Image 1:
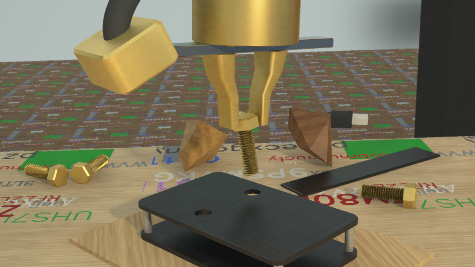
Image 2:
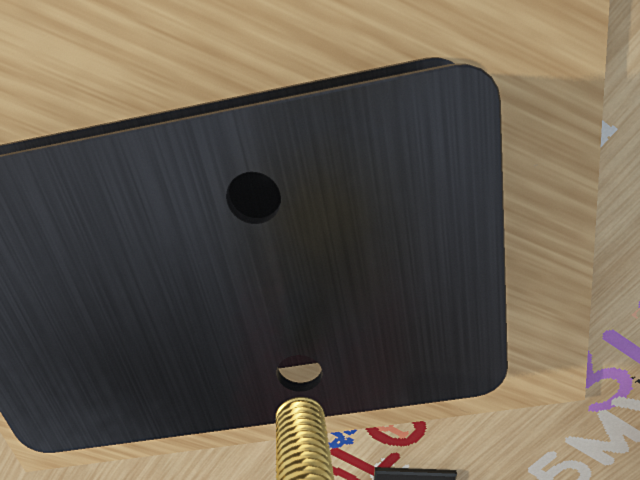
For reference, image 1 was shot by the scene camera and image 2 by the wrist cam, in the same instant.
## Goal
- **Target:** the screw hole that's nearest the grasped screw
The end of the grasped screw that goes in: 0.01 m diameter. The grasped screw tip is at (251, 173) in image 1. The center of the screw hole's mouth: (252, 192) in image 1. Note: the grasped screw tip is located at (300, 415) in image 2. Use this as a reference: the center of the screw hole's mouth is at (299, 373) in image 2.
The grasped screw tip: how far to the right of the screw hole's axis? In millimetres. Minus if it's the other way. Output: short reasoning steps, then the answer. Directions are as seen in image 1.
Leading end at (251, 173), screw hole at (252, 192)
Gap along the axis ≈ 12.6 mm
Pushed straight in, it lands at (251, 191)
Its miss has a component of 0.5 px to the left
Scale that way ≈ 1.59 px/mm
Offset = 0.5 / 1.59 = 0.3 mm
=> -0.3

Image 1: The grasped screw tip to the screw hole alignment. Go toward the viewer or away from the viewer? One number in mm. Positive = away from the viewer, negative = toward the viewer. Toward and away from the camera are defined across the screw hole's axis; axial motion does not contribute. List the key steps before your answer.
Image 1: leading end at (251, 173), screw hole at (252, 192)
Image 2: leading end at (300, 415), screw hole at (299, 373)
Let g be the gap along the axis, d the offset away from image 1's camera, and s the offset to the right in image 1
s ≈ -0.3 mm
In image 1 it looks 11.9 mm out along the axis: 0.93 g + 0.38 d = 11.9
In image 2 it looks 0.7 mm across the axis (right is positive): 0.86 d - 0.52 s = 0.7
Solving: g = 12.5 mm, d = 0.6 mm
=> -0.6

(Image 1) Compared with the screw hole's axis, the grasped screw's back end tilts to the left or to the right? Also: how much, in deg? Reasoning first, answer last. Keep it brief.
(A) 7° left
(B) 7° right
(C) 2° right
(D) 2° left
Leading end at (251, 173)
30 mm back along its center line: (244, 127)
If it were straight, that would be at (250, 127)
The difference has a component of 5.6 px to the left
At about 1.63 px/mm, that's 5.6 / 1.63 = 3.4 mm
Its back end leans asin(3.4 / 30) = 7° that way, so its leading end points to the right
=> A

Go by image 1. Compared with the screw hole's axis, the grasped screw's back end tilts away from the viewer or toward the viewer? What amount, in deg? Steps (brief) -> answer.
Leading end at (251, 173)
30 mm back along its center line: (244, 127)
If it were straight, that would be at (250, 127)
The difference has a component of 0.6 px away from the viewer
At about 0.46 px/mm, that's 0.6 / 0.46 = 1.3 mm
Its back end leans asin(1.3 / 30) = 2° that way, so its leading end points toward the viewer
=> 2° away

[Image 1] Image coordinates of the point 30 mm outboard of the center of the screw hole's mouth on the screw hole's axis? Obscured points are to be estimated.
(251, 147)

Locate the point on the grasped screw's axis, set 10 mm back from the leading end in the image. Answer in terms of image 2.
(303, 453)

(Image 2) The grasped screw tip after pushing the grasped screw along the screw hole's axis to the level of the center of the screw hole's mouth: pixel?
(302, 374)

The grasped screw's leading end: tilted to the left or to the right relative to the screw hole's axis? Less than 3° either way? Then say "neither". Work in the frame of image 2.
Left
